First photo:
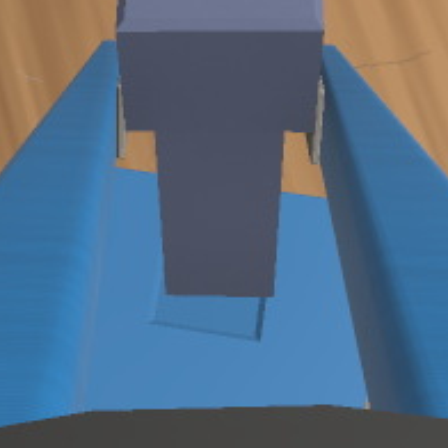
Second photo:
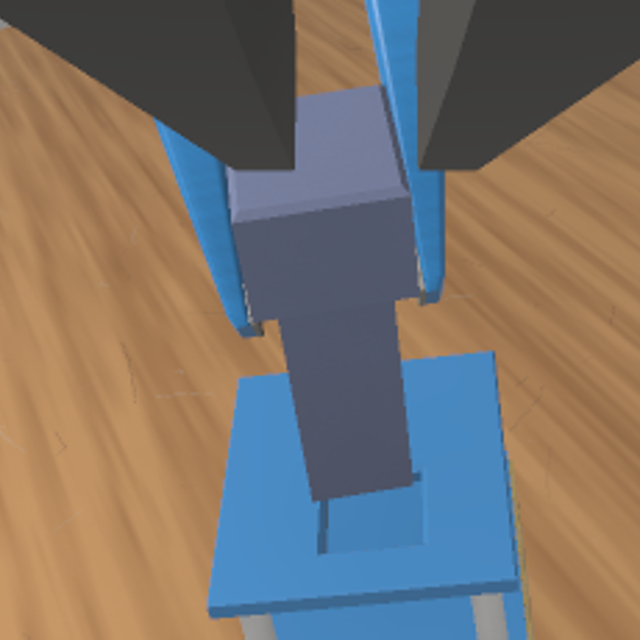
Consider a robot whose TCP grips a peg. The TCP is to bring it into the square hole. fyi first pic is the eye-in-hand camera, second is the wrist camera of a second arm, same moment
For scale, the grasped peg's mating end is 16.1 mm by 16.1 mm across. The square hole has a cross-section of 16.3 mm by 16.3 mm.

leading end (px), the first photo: x=219, y=250
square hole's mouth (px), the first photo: x=211, y=279
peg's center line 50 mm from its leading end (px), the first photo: x=219, y=40
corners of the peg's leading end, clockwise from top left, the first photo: x=168, y=205, x=271, y=206, x=273, y=297, x=165, y=295
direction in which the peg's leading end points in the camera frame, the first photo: [0.10, 0.59, 0.80]
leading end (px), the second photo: x=356, y=452
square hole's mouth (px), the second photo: x=373, y=507
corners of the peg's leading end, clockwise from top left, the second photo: x=302, y=420, x=398, y=404, x=413, y=485, x=312, y=502
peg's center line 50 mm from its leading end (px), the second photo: x=324, y=231
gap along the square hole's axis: 13 mm
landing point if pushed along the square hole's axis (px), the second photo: x=368, y=509
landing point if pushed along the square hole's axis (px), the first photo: x=216, y=277
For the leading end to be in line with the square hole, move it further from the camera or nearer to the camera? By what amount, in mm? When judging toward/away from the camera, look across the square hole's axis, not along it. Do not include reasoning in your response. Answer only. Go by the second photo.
0 mm
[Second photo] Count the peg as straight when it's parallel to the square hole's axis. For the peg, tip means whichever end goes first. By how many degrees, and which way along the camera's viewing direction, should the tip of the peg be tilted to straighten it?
11° toward the camera
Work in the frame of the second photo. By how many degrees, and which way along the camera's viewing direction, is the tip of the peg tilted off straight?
11° away from the camera
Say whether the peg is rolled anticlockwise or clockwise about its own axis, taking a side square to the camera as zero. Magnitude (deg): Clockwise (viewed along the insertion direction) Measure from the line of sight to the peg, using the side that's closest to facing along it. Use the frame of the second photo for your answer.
anticlockwise, 1 degree
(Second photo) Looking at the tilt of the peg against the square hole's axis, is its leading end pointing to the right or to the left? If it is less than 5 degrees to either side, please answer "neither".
neither
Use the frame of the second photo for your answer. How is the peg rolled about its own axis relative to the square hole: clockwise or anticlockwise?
anticlockwise
